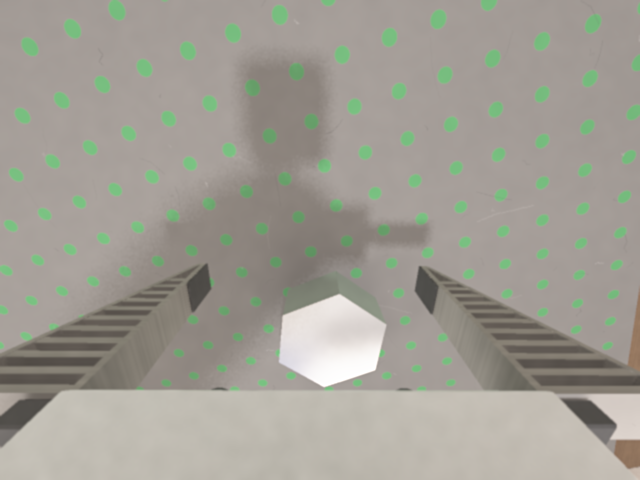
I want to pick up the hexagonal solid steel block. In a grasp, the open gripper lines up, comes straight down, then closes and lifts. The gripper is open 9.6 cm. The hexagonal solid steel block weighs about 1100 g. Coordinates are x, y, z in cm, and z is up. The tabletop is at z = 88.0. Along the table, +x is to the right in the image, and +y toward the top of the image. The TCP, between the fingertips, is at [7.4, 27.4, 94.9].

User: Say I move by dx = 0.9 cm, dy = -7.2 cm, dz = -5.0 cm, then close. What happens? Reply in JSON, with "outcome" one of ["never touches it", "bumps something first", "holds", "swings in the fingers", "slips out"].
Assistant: {"outcome": "holds"}
